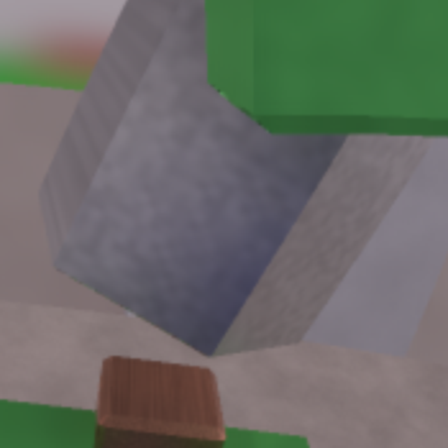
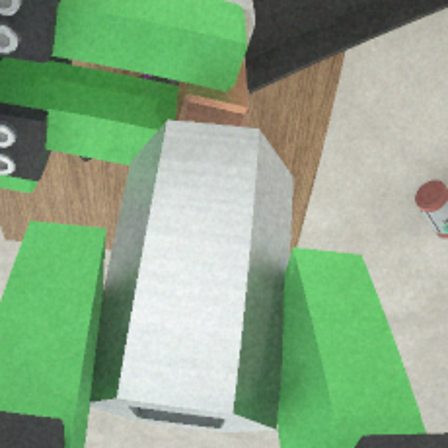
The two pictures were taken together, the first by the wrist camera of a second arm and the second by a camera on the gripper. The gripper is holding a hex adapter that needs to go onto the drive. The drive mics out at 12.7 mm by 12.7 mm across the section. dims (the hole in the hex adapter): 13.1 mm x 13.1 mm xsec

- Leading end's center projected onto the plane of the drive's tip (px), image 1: (144, 386)
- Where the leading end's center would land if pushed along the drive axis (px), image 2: (212, 122)
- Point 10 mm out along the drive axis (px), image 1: (180, 303)
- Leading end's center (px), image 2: (211, 167)
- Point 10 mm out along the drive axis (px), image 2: (209, 162)
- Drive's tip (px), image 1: (162, 389)
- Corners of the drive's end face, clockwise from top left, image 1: (112, 355), (209, 368), (218, 426), (109, 413)
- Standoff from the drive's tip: 13.5 mm

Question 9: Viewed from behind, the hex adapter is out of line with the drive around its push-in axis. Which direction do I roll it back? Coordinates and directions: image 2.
Clockwise
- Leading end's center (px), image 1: (166, 267)
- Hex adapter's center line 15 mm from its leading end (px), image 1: (244, 127)

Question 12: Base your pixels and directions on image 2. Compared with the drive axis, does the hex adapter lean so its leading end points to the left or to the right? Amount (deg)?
Right, 5 degrees

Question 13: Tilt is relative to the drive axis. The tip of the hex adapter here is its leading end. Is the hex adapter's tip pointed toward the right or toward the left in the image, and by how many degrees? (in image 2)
Toward the right, 5°
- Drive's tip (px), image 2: (210, 130)
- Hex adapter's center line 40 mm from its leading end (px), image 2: (180, 400)

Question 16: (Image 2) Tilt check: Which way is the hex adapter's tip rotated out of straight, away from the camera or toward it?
The tip is rotated 16° toward the camera.

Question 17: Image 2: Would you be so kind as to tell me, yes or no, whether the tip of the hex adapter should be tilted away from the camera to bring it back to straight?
Yes

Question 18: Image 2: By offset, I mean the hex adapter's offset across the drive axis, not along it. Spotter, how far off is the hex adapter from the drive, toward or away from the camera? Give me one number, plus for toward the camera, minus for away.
+1.9 mm

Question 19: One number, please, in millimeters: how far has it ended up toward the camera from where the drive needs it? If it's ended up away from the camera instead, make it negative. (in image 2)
+1.9 mm
